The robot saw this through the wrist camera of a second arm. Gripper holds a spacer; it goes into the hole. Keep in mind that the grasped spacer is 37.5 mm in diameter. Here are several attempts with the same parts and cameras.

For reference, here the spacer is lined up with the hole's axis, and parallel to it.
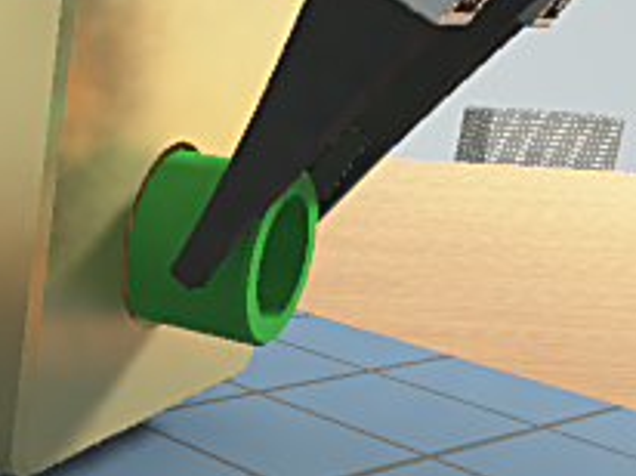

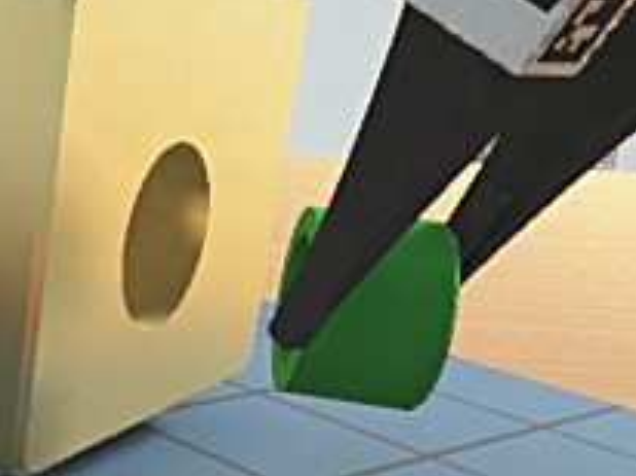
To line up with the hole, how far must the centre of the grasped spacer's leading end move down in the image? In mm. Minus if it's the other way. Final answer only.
-7.5
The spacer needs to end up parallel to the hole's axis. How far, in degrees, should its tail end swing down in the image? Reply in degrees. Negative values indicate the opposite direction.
4
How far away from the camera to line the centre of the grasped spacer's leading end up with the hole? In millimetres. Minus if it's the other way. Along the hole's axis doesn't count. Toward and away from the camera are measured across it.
5.0
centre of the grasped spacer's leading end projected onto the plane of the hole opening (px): (150, 268)

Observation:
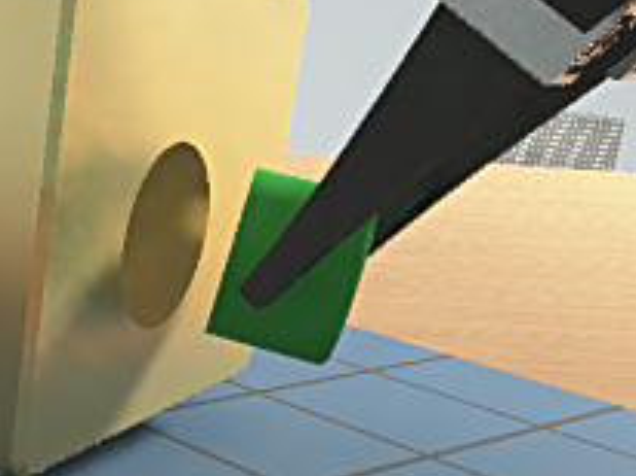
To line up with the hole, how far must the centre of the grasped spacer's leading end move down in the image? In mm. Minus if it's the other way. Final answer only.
-0.4
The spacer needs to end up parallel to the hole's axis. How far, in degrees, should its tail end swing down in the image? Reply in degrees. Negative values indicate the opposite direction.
-4
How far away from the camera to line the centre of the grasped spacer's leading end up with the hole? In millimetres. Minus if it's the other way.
-9.2
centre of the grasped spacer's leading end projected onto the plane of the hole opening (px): (184, 241)
